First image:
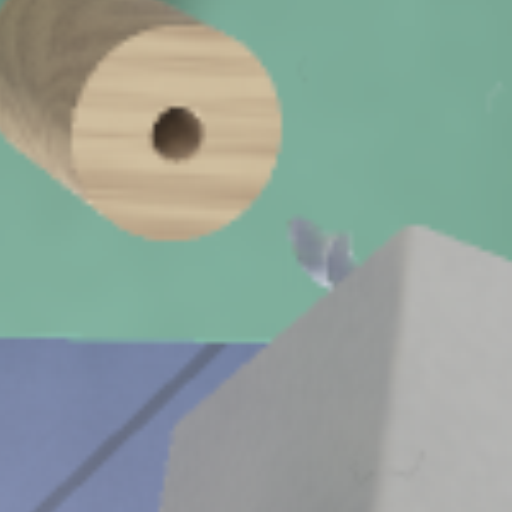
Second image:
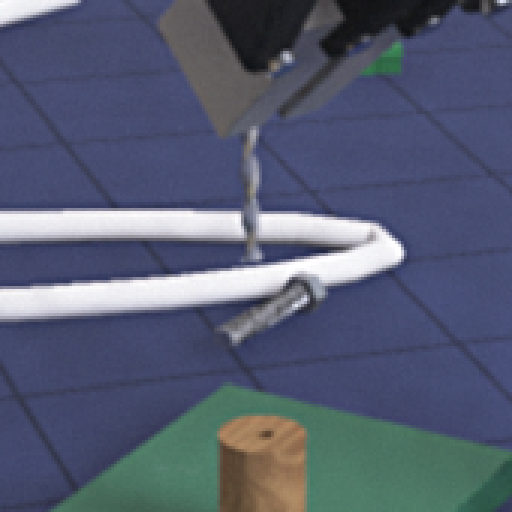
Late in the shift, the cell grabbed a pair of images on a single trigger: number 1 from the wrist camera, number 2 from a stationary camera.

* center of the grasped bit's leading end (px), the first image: [311, 237]
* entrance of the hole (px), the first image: [178, 133]
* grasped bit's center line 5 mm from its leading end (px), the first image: [335, 260]
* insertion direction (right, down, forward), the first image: [-0.40, -0.29, 0.87]
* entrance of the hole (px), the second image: [262, 433]
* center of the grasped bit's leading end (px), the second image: [252, 259]
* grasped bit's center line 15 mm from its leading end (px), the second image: [248, 172]
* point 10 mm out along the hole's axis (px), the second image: [262, 377]
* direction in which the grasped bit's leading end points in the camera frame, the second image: [-0.03, 0.81, 0.58]
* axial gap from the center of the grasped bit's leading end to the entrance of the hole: 0.0313 m
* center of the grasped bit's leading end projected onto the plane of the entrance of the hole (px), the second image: [252, 439]
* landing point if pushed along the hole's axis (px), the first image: [138, 124]
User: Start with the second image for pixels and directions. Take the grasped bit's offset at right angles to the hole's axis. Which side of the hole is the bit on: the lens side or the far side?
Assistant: the lens side
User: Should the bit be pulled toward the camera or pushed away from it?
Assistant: pushed
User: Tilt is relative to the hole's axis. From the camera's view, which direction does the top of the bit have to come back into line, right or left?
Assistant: Right
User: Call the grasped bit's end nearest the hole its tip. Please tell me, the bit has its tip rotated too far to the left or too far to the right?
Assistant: Too far to the right.
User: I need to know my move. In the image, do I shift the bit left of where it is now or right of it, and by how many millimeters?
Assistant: Right of it, 1.7 mm
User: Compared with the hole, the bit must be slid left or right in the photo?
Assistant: Right
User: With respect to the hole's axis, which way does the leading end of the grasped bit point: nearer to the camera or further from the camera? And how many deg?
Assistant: further, 5.9 degrees
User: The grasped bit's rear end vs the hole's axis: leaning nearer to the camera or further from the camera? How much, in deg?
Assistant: nearer, 5.9 degrees
